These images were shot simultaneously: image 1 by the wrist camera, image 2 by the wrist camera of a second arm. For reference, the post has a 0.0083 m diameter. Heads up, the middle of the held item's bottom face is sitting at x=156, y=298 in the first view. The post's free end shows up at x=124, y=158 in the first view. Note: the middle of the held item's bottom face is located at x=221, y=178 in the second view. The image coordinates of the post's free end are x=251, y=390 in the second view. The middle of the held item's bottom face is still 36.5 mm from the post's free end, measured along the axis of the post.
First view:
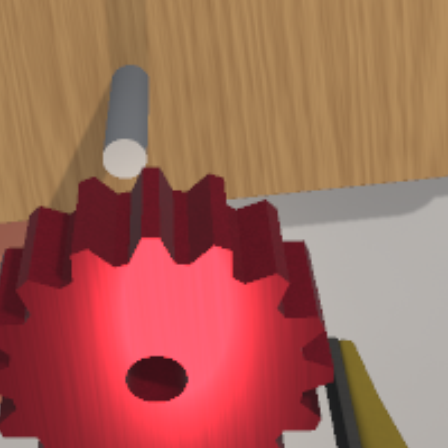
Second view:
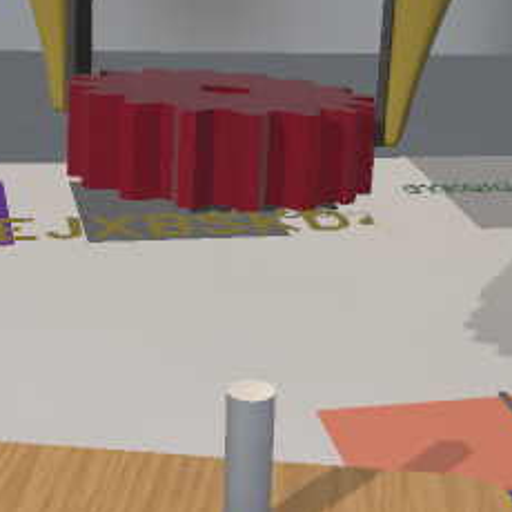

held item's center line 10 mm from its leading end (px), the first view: x=156, y=353
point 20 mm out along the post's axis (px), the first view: x=119, y=224
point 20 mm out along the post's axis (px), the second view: x=255, y=281
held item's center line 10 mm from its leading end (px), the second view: x=224, y=116
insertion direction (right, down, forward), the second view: [-0.08, 0.92, 0.39]
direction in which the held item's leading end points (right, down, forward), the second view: [-0.09, 0.95, 0.29]
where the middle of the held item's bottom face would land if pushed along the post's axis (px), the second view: x=216, y=382
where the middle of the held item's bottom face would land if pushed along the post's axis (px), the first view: x=158, y=165
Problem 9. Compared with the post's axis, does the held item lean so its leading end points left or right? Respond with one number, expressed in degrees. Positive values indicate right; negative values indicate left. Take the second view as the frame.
-1
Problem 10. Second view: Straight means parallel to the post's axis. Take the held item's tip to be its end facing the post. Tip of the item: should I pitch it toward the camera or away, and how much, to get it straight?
Away, 6°
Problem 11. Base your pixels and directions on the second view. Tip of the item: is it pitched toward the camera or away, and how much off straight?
Toward, 6°
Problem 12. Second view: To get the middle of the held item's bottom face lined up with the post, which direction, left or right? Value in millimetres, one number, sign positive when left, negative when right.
-5.9
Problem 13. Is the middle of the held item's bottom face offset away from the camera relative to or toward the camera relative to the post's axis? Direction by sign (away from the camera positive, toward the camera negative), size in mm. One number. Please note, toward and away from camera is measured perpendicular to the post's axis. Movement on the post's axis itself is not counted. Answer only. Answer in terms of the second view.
+2.7
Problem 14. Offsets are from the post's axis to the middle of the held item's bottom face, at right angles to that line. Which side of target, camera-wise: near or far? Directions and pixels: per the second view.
Far.
